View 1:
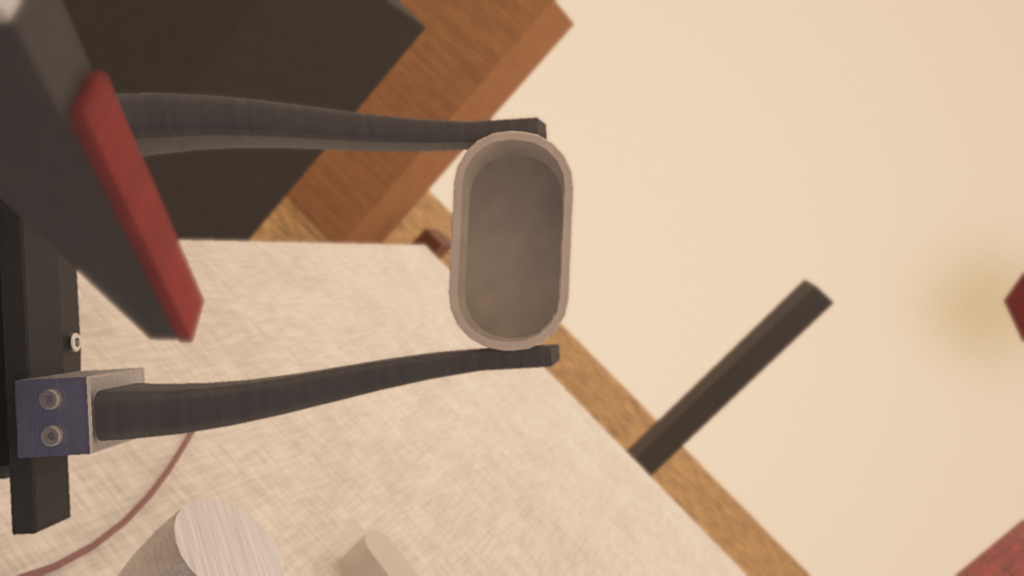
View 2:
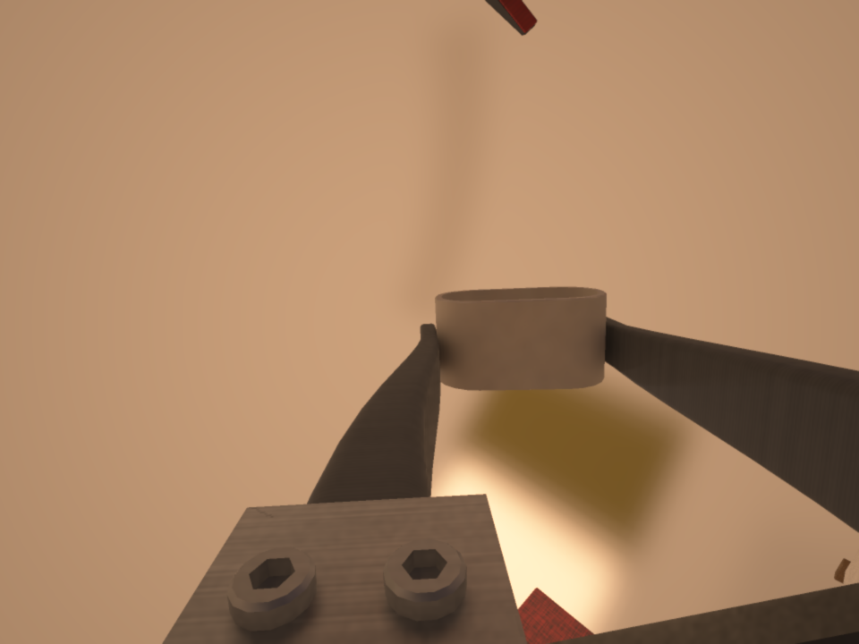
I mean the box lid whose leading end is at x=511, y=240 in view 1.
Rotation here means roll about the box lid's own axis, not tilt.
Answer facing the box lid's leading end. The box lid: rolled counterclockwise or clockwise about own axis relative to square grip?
clockwise
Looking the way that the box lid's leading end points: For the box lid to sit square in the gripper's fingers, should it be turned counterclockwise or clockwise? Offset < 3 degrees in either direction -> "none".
clockwise
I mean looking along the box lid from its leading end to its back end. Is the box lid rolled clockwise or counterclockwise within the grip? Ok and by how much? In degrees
clockwise, 6 degrees
